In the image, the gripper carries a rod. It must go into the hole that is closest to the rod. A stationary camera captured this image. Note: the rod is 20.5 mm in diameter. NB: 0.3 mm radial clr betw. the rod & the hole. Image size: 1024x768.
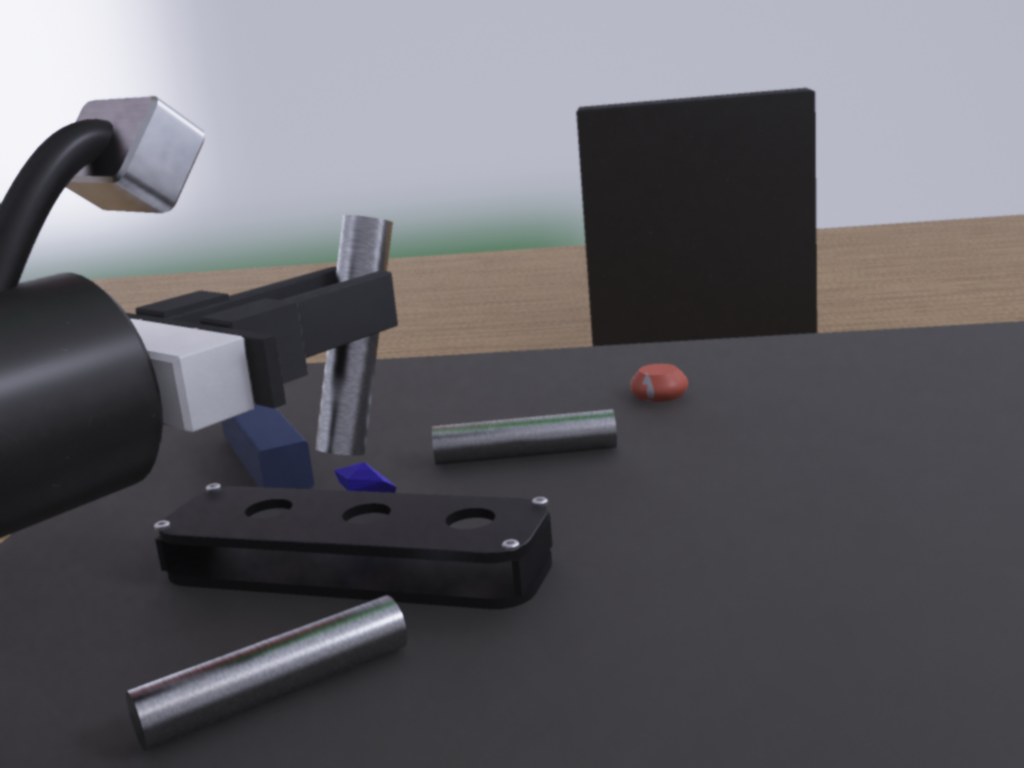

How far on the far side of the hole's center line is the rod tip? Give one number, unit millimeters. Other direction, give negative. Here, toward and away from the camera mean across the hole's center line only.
-7.6
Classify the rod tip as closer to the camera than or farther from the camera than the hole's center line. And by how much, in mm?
7.6 mm closer
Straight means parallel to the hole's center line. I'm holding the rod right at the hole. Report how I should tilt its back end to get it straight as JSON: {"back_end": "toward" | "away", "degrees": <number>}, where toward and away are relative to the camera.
{"back_end": "toward", "degrees": 13}
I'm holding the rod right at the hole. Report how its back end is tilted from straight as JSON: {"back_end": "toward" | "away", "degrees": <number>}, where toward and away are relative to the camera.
{"back_end": "away", "degrees": 13}
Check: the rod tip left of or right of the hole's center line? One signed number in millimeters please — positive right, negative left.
-7.3
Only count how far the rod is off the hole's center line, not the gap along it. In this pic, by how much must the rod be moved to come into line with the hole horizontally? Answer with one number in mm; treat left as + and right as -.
-7.3 mm
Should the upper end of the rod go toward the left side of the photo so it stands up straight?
Yes
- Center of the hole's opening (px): [366, 513]
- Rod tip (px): [339, 451]
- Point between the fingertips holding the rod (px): [365, 295]
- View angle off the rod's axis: 83°
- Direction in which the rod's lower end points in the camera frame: [-0.13, 0.99, 0.04]
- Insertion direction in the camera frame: [0.09, 0.95, 0.30]
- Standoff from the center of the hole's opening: 32.4 mm
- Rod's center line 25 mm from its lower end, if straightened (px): [331, 394]
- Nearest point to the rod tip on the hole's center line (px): [356, 442]
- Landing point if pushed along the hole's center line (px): [350, 522]
